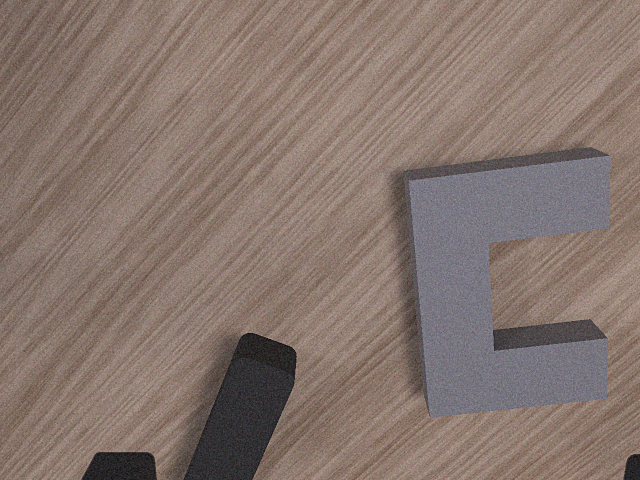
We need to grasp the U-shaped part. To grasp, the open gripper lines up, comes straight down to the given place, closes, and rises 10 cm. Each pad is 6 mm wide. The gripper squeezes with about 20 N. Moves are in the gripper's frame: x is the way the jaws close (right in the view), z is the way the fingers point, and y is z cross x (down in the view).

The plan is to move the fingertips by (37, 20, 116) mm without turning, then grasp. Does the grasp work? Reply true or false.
false
